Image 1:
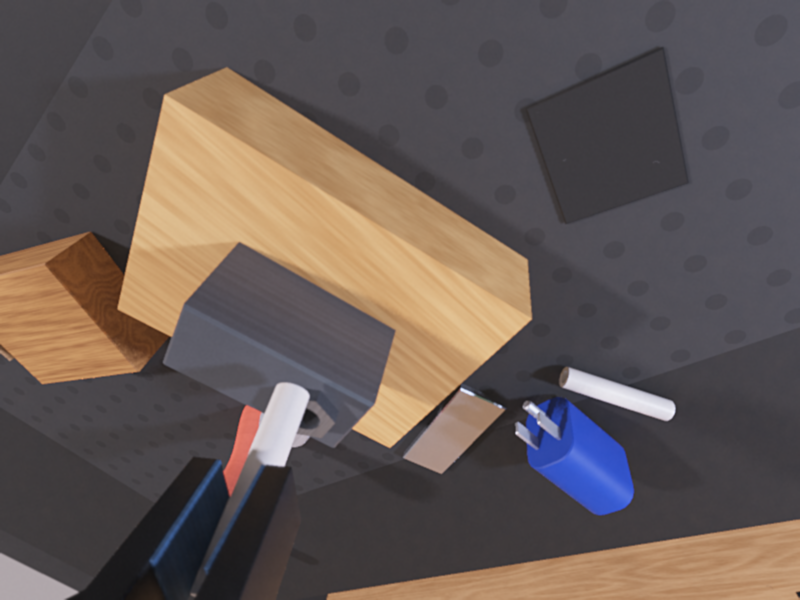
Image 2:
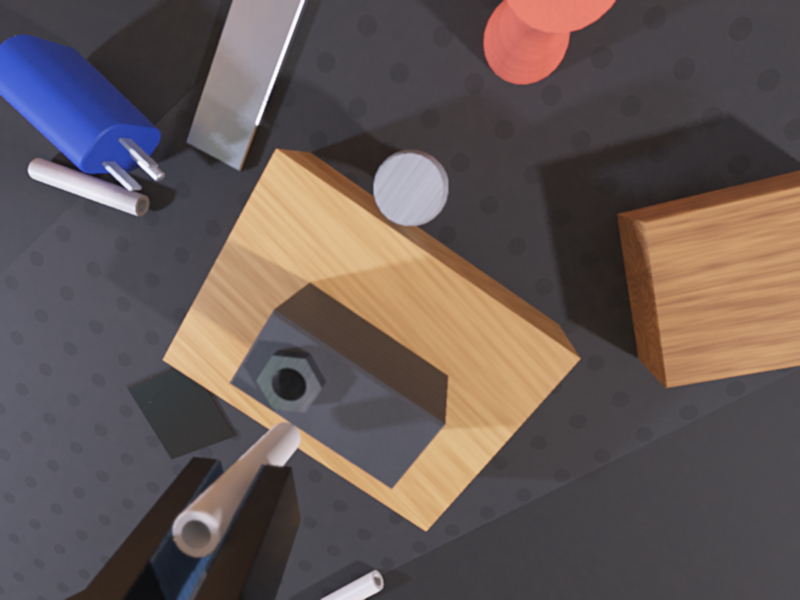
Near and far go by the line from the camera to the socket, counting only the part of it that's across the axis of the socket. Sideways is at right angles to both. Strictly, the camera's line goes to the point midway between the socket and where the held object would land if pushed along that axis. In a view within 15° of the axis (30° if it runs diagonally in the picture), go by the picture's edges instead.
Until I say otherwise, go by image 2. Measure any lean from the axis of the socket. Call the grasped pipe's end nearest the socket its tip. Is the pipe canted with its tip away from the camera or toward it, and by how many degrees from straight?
Tip away from the camera, 10.8°

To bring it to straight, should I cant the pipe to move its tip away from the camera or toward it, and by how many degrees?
Tip toward the camera, 10.8°

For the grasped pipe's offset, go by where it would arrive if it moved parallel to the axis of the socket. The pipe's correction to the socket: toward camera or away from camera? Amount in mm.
Toward camera, 14 mm.

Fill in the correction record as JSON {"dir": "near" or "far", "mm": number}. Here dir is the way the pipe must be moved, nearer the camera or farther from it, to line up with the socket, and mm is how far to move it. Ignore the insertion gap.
{"dir": "near", "mm": 14}

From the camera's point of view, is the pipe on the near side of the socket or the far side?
The far side.
